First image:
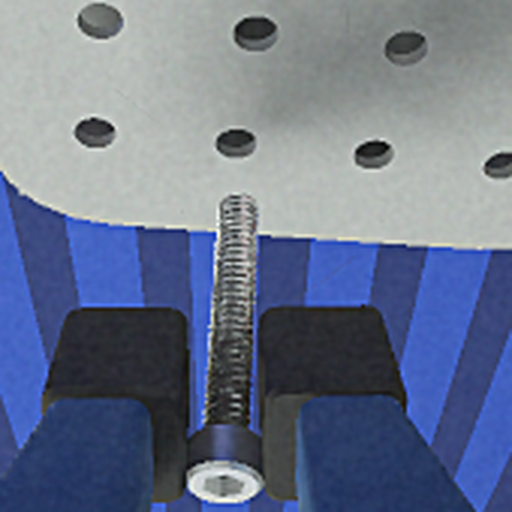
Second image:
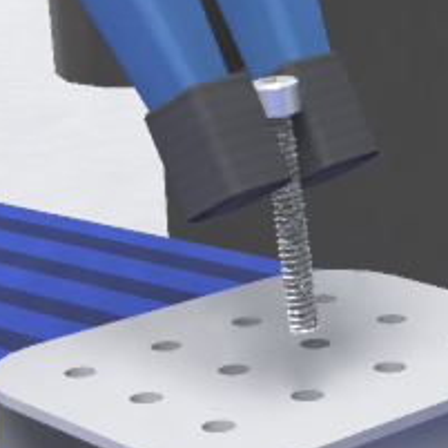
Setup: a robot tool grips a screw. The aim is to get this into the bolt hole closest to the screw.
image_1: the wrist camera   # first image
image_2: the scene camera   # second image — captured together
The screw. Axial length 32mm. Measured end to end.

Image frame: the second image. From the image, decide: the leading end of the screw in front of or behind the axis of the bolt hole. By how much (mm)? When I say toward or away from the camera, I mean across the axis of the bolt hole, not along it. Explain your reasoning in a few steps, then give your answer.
The second image: leading end at (305, 329), bolt hole at (307, 395)
The first image: leading end at (238, 206), bolt hole at (236, 144)
Let g be the gap along the axis, d the offset away from the second image's camera, and s the offset to the right in the second image
s ≈ 0.0 mm
In the second image it looks 8.4 mm out along the axis: 0.94 g + 0.34 d = 8.4
In the first image it looks 0.1 mm across the axis (right is positive): 0.76 d + 0.65 s = 0.1
Solving: g = 8.9 mm, d = 0.1 mm
Final answer: Behind, 0.1 mm
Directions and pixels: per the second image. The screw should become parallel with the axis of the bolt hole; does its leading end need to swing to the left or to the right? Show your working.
Leading end at (305, 329)
30 mm back along its center line: (273, 94)
If it were straight, that would be at (296, 93)
The difference has a component of 22.8 px to the left
At about 8.28 px/mm, that's 22.8 / 8.28 = 2.8 mm
Its tail end leans asin(2.8 / 30) = 5° that way, so its leading end points to the right
Final answer: Left
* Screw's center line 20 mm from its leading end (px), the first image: (230, 368)
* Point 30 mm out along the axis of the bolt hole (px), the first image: (242, 390)
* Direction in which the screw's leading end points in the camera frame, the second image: [0.13, 0.93, 0.35]
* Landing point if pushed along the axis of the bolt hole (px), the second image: (307, 395)
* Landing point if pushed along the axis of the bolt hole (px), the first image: (237, 143)
